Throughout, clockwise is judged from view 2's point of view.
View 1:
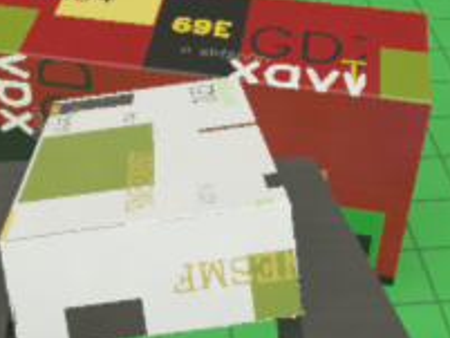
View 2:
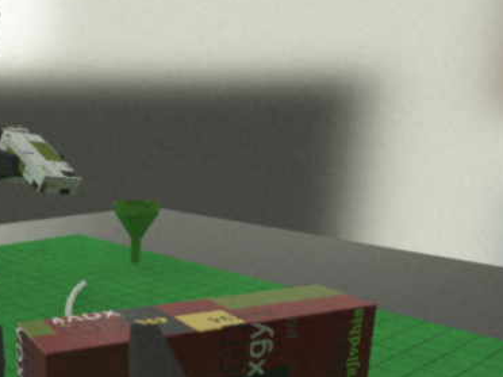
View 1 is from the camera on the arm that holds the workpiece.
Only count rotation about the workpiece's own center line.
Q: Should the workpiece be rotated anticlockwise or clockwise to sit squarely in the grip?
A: Anticlockwise

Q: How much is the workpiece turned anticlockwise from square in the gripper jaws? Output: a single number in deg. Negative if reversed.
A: -7
